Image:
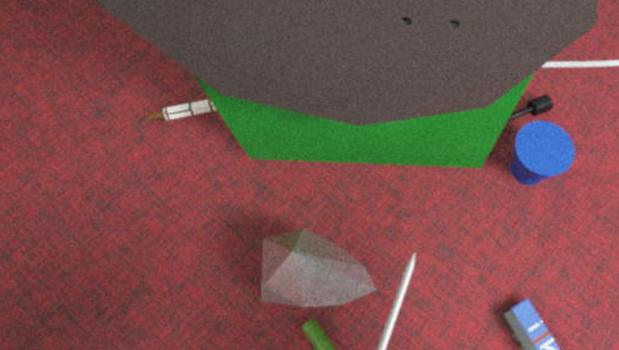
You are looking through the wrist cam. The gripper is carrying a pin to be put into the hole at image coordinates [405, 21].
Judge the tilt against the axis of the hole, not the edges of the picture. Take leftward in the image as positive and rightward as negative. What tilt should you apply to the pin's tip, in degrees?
19°
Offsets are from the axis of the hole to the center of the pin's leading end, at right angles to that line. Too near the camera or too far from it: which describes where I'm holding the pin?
Too far from it.
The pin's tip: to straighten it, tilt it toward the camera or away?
Away, by 12°.
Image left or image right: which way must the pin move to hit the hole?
Image left
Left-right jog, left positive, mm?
4 mm
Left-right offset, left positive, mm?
-4 mm
